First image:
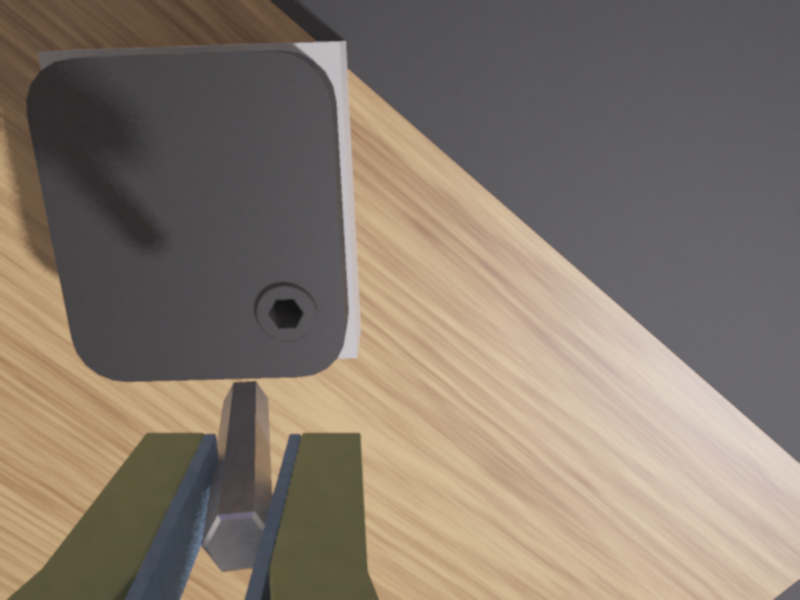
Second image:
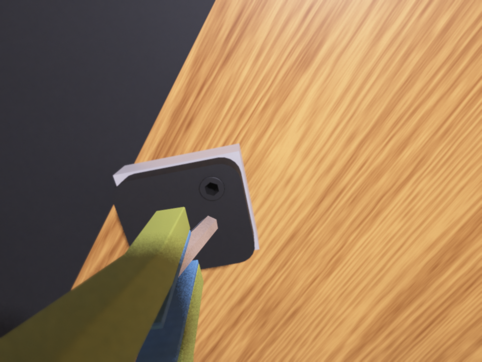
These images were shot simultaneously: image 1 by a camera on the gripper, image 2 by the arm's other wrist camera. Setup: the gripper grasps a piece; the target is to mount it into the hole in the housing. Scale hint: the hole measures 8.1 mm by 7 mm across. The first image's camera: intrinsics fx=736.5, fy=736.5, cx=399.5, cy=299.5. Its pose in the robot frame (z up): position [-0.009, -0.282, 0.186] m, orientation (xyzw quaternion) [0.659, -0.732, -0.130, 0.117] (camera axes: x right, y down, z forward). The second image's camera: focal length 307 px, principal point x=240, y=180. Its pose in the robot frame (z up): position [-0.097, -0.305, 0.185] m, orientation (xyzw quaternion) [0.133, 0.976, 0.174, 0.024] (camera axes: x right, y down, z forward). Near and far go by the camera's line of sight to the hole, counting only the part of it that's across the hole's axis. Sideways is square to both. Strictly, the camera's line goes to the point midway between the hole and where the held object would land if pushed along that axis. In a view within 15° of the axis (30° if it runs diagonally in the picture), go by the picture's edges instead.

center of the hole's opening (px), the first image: x=286, y=314
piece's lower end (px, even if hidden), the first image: x=245, y=399
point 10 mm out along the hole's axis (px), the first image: x=279, y=331
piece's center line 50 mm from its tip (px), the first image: x=238, y=535
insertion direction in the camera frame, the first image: [0.00, -0.34, 0.94]
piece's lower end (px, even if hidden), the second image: x=209, y=224
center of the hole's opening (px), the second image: x=211, y=189
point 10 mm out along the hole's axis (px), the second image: x=210, y=196
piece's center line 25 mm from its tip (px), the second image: x=188, y=247
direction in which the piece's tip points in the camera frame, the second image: [0.20, -0.19, 0.96]
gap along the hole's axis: 36.3 mm
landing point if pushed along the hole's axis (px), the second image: x=216, y=191
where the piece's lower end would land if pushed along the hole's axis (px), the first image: x=277, y=322
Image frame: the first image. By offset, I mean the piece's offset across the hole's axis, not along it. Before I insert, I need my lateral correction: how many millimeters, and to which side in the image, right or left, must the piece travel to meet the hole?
1.0 mm, right
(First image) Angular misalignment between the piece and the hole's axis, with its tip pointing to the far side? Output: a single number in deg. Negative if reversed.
13.3
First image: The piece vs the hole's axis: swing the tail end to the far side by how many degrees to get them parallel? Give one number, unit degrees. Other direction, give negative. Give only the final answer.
13.3
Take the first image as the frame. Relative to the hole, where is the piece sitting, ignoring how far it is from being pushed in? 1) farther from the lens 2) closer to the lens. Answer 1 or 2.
1
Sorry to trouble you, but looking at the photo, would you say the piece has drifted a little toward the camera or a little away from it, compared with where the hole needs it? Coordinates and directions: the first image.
away
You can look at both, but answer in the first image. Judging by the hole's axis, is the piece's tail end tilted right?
yes
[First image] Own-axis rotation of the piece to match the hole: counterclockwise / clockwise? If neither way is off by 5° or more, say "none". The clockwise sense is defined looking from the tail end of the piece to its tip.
none
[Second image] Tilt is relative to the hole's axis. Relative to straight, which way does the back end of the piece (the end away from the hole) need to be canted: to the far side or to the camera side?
Far side
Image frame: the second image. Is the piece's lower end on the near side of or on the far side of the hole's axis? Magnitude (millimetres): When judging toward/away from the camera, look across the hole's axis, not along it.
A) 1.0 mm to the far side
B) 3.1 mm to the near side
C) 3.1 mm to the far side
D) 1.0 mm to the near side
A
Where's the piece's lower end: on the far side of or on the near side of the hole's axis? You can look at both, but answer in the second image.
far side
